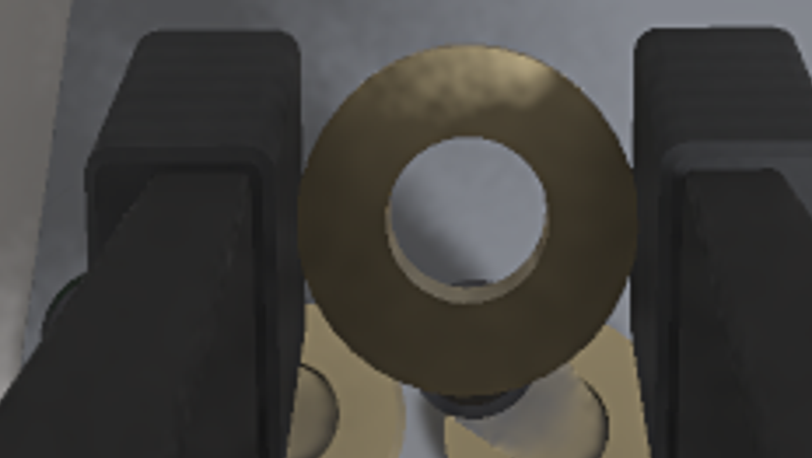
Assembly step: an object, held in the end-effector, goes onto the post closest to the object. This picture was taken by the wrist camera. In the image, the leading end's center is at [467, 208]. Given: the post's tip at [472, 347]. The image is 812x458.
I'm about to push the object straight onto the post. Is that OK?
No. Tilt the object's rear end 7 deg to the left and 17 deg toward the top of the picture, pivoting on its leading end. Shift the object 0.7 mm to the left and 5.8 mm toward the bottom of the picture. Then guide it straight on.
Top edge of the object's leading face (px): [469, 43]
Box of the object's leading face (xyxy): [304, 43, 630, 375]
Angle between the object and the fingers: 18 deg
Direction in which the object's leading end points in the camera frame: [-0.03, 0.11, 0.99]
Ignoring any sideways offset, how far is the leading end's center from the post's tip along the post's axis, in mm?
Unclear from nearly end-on: about 2 to 14 mm. A side view would help.
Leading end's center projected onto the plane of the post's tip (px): [485, 234]
